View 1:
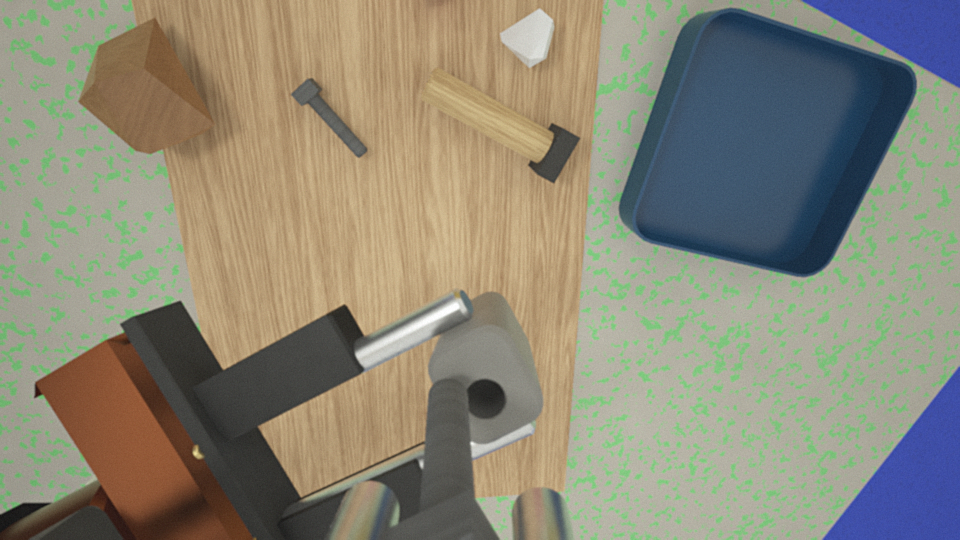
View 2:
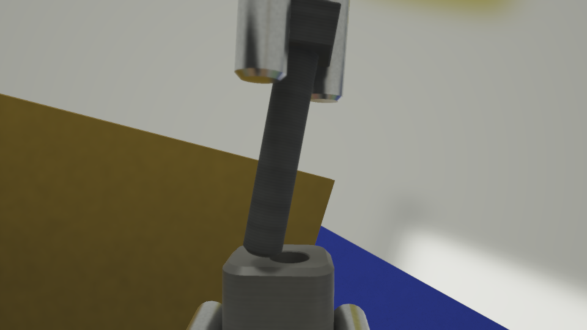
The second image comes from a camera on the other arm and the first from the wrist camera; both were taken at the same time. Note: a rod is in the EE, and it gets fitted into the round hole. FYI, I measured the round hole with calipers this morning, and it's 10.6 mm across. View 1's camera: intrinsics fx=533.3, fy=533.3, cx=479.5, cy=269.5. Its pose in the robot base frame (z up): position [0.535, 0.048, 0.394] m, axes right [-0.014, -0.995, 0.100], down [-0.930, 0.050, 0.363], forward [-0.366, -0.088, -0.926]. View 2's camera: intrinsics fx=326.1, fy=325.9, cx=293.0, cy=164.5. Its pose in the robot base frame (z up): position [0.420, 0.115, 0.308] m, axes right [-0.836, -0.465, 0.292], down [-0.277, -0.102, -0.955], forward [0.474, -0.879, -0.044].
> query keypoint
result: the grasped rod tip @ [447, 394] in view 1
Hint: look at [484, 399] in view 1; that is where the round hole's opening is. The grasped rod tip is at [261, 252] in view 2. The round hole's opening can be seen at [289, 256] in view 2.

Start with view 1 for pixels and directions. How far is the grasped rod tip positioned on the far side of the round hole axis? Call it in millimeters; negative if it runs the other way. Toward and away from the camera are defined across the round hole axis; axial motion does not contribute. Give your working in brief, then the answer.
View 1: tip at [447, 394], round hole at [484, 399]
View 2: tip at [261, 252], round hole at [289, 256]
Let g be the gap along the axis, d the offset away from view 1's camera, and s the offset to the right in view 1
s ≈ -9.4 mm
In view 1 it looks -0.8 mm out along the axis: 0.35 g + 0.93 d + 0.09 s = -0.8
In view 2 it looks 1.0 mm out along the axis: 0.96 g - 0.19 d + 0.23 s = 1.0
Solving: g = 3.1 mm, d = -1.1 mm
So: -1.1
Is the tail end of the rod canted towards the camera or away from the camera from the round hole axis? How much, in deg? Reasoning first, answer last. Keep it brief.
If it were straight, the rod would be seen about 20° from end-on
It's seen about 28° from end-on
Its tail end leans 28 - 20 = 8° away from the camera, so its tip points towards the camera
So: away, 8°
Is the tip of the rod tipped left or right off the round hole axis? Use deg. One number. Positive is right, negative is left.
-6
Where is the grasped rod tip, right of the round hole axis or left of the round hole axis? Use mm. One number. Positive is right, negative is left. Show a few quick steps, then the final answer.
Tip at [447, 394], round hole at [484, 399]
Gap along the axis ≈ 3.1 mm
Pushed straight in, it lands at [448, 389]
Its miss has a component of 37.1 px left
Scale that way ≈ 3.95 px/mm
Offset = 37.1 / 3.95 = 9.4 mm
So: -9.4
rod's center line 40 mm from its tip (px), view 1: [448, 505]
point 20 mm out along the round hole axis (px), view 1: [483, 432]
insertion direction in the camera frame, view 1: [0.03, -0.11, 0.99]
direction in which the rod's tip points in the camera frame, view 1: [-0.06, -0.26, 0.96]
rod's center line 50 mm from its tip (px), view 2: [299, 49]
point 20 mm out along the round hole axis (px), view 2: [290, 181]
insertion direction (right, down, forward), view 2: [-0.01, 1.00, 0.03]
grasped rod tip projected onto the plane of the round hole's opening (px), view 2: [261, 264]
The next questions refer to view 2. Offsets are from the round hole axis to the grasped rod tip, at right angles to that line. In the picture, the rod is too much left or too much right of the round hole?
Too much left
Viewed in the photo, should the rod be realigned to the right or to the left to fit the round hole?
Right
